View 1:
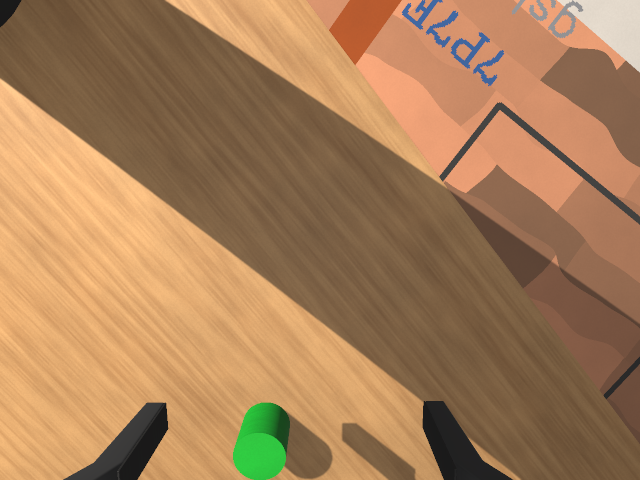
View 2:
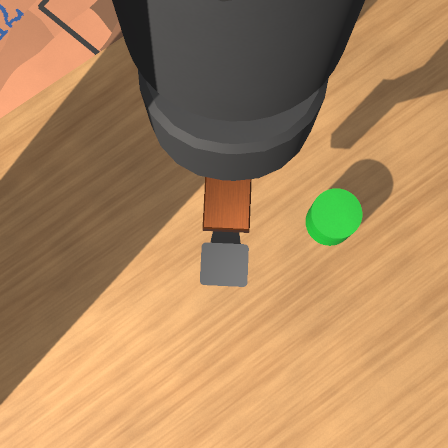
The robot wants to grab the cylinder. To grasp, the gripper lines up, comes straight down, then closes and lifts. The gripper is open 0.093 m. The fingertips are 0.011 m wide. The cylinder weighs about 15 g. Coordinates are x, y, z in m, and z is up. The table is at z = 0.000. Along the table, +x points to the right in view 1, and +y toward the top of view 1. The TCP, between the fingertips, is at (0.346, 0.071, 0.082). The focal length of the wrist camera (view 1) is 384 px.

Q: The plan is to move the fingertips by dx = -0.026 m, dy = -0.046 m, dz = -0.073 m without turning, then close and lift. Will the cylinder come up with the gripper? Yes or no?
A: No

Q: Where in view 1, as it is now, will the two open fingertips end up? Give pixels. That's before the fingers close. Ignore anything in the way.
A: (177, 411) and (339, 410)

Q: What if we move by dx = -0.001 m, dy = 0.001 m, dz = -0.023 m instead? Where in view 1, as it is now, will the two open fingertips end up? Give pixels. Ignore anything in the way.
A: (186, 380) and (406, 379)

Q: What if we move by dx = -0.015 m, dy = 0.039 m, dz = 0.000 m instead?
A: (116, 314) and (383, 312)
